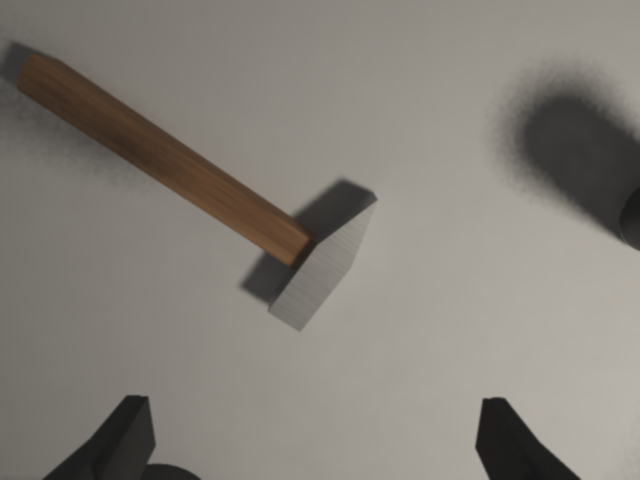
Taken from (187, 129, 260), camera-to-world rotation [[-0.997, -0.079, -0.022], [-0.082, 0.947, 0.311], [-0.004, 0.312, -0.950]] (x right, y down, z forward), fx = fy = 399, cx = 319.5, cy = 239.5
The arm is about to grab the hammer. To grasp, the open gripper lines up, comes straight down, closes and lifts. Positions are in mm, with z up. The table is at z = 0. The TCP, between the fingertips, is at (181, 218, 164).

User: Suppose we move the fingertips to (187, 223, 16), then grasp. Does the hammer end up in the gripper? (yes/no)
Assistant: yes

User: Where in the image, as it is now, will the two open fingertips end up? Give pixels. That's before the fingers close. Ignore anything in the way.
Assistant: (235, 259) and (383, 260)

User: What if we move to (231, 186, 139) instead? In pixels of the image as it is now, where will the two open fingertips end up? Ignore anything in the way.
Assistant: (27, 276) and (319, 278)

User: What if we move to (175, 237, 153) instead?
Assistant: (187, 442) and (471, 444)

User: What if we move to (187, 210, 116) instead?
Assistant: (184, 317) and (423, 319)

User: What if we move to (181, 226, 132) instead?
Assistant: (188, 374) and (442, 376)

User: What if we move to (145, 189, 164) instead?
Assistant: (278, 346) and (627, 349)

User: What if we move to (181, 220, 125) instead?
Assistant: (193, 350) and (439, 352)
